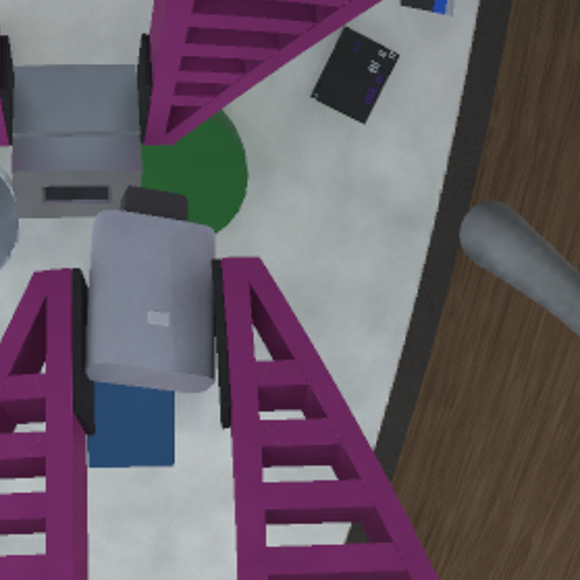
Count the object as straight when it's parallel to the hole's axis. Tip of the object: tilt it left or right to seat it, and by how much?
Left by 4°
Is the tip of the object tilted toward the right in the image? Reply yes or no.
yes
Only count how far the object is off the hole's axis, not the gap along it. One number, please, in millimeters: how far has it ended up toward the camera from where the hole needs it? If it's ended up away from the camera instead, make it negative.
+15.4 mm
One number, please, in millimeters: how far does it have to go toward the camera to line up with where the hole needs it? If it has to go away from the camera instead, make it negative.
-15.4 mm
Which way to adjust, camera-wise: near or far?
Far.
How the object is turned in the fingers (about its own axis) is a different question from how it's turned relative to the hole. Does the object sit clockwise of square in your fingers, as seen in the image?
Yes
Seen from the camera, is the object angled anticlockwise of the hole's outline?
No
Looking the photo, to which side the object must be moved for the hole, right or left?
Left
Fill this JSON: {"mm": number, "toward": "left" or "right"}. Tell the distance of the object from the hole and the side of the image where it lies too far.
{"mm": 11.8, "toward": "right"}
